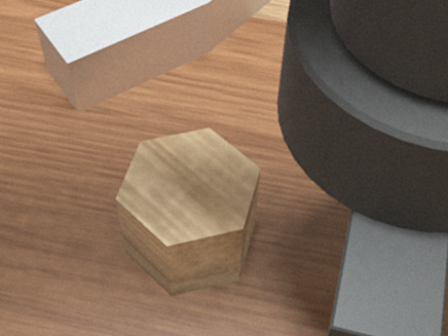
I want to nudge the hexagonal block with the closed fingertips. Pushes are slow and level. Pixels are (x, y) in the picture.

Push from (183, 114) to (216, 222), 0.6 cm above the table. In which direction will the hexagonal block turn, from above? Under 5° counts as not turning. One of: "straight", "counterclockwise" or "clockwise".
clockwise
